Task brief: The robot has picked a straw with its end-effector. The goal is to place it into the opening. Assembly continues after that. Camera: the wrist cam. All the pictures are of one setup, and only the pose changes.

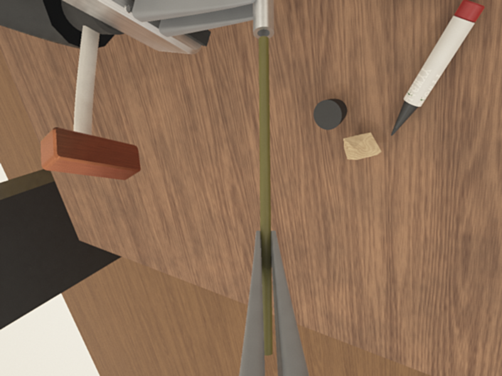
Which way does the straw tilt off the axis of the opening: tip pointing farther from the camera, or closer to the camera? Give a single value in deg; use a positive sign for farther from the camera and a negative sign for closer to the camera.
0
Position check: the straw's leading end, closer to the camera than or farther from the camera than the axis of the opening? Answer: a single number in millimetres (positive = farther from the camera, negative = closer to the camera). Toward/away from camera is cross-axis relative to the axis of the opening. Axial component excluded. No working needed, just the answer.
0
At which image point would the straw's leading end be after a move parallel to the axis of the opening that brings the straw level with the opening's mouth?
x=263, y=33

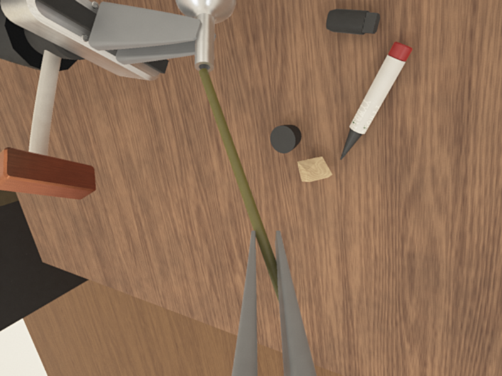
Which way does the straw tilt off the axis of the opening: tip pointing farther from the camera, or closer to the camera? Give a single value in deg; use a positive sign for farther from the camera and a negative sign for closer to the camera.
11
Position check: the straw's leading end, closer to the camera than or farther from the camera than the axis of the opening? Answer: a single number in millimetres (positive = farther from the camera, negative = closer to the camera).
3
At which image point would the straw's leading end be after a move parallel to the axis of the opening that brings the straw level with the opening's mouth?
x=203, y=69

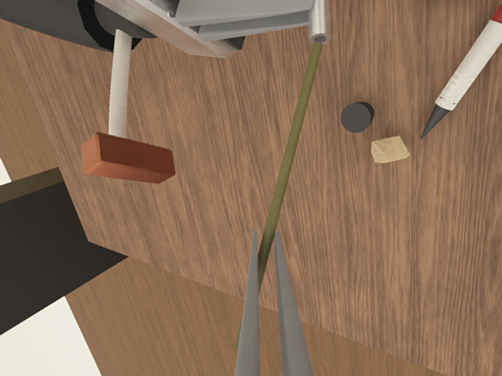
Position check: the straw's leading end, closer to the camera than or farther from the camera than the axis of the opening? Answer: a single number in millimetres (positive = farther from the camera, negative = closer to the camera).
-1
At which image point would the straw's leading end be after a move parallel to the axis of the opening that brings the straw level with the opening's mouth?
x=317, y=38

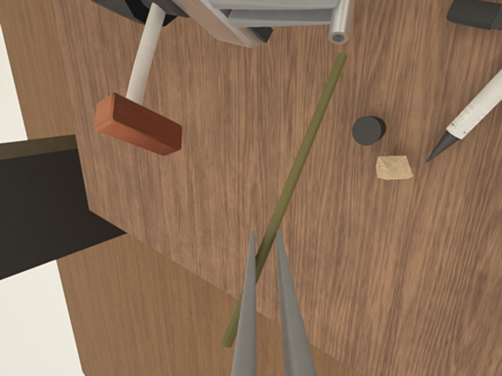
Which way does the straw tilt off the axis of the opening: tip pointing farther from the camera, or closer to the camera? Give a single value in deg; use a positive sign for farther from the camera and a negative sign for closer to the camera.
3
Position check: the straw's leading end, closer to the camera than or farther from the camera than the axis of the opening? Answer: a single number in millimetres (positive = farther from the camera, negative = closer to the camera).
-3
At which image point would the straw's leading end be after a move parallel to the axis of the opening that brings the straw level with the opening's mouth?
x=345, y=35

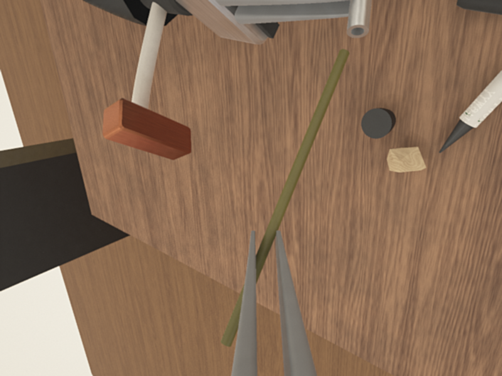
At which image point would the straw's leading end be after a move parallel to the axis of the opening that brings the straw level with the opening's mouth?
x=346, y=30

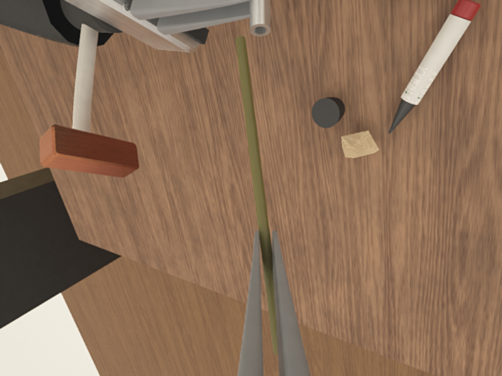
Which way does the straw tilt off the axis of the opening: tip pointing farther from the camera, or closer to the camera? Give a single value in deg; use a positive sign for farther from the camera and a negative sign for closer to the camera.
-1
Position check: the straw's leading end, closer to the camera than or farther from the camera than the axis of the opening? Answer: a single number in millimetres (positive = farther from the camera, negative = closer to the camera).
-2
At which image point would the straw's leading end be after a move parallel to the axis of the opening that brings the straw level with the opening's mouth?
x=240, y=27

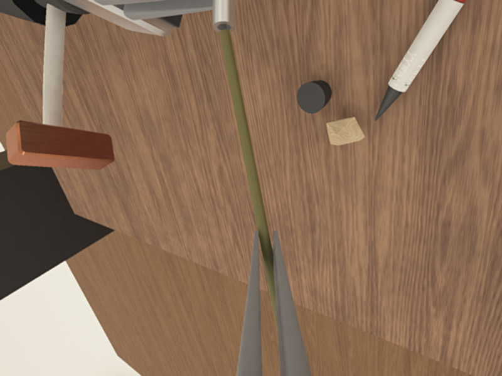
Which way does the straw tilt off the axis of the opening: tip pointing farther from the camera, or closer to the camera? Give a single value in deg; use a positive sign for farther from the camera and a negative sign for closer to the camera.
1
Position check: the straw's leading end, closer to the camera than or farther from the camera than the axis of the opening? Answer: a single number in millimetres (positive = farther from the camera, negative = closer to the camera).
1
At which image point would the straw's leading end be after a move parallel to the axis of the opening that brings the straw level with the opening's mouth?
x=224, y=28

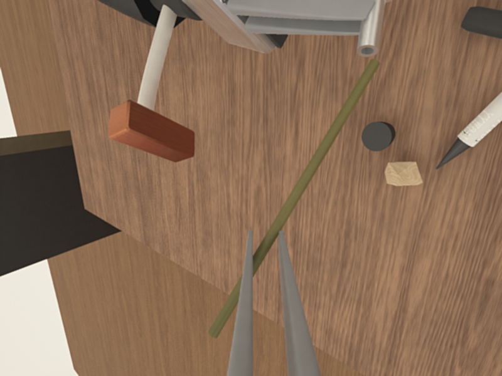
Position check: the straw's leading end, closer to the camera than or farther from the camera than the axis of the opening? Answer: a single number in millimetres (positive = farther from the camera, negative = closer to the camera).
-7
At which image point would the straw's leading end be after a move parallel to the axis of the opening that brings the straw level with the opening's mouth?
x=377, y=42
